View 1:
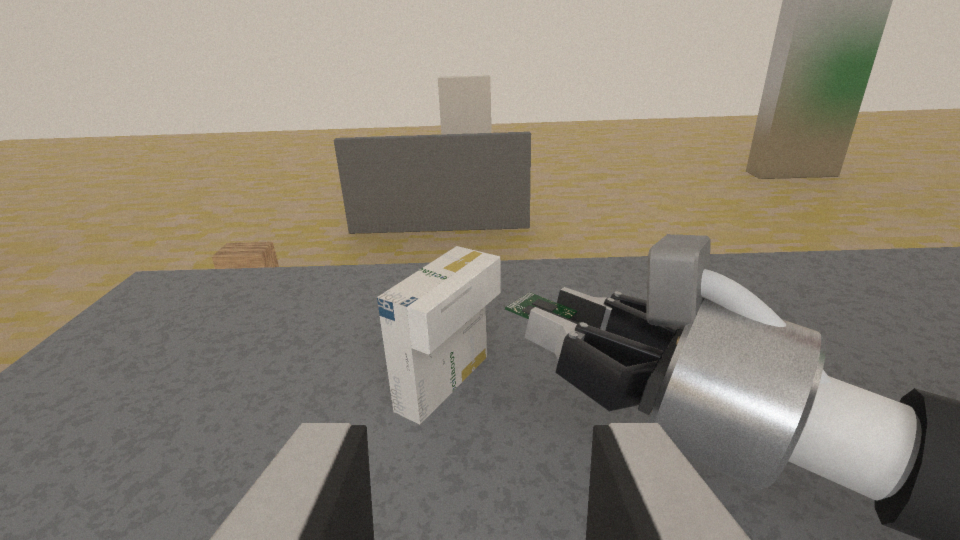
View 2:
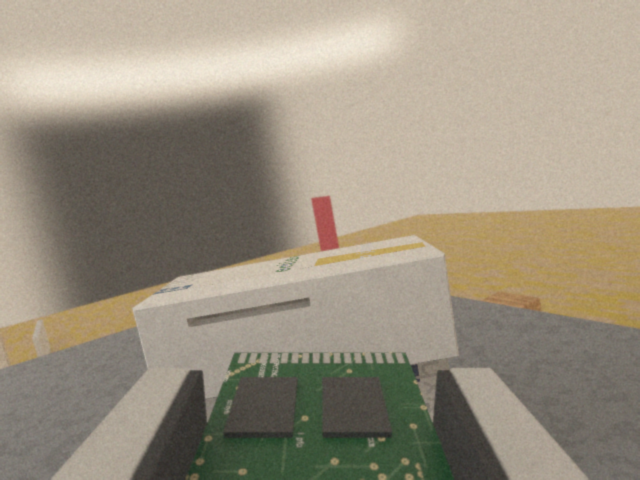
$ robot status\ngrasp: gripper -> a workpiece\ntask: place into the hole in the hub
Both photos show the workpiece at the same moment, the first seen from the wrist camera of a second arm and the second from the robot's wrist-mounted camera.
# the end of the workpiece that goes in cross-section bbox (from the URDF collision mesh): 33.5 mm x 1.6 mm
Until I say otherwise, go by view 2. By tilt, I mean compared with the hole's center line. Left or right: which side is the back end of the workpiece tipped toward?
Right

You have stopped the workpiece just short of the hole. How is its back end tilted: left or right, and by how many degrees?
Right, 2.2°

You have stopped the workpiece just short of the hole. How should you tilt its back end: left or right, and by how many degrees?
Left, 2.2°

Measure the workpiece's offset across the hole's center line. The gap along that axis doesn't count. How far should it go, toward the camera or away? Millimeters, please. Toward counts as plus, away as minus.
-7.5 mm

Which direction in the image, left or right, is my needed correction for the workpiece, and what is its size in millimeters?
Left, 18.5 mm

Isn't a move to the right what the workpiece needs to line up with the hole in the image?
No

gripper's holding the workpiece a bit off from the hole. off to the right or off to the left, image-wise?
to the right

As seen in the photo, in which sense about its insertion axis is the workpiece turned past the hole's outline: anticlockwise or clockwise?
clockwise

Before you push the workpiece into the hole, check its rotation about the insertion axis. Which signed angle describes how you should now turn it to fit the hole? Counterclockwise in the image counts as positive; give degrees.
+10.3°

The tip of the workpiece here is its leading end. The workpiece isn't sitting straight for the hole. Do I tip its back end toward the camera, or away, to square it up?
Toward

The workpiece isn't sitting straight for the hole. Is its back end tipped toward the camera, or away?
Away

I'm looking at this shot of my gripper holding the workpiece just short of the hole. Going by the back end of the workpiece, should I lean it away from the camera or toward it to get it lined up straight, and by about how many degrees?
Toward the camera, 6.5°
